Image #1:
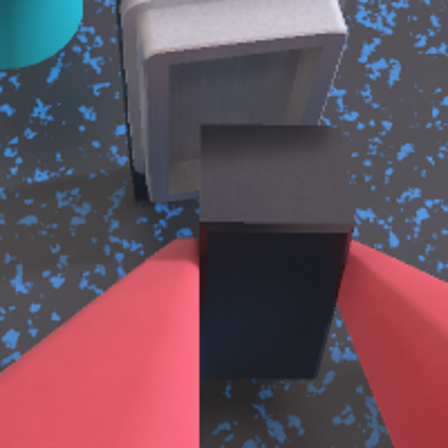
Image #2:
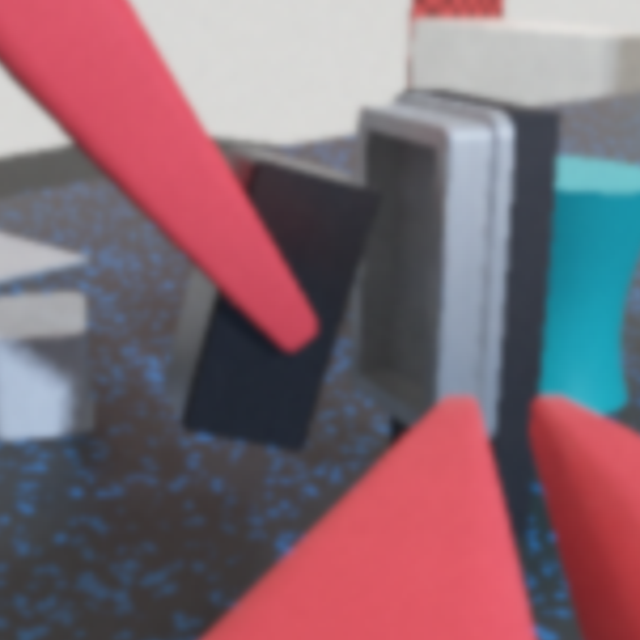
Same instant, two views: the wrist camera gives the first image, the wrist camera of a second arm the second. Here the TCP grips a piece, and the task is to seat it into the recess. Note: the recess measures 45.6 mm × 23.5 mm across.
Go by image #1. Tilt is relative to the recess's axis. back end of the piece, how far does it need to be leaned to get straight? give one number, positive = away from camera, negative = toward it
+18.8°

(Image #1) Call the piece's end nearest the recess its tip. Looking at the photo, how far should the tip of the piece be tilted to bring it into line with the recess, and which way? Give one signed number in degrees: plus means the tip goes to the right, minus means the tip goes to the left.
-7.4°

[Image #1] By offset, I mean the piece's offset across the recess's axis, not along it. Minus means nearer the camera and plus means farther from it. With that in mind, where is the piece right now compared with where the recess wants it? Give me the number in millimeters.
+5.1 mm

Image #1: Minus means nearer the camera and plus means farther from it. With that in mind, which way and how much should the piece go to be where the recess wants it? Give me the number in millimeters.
-5.1 mm

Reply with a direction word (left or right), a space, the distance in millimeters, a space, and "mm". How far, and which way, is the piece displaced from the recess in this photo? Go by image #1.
right 1.1 mm

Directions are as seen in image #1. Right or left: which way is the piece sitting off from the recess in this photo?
right

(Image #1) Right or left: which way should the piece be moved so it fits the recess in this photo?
left
